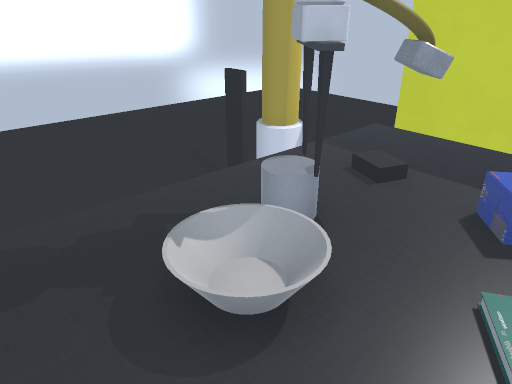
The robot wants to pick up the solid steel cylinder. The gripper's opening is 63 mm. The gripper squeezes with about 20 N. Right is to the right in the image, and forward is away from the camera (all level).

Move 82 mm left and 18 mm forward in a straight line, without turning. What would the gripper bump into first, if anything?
The solid steel cylinder
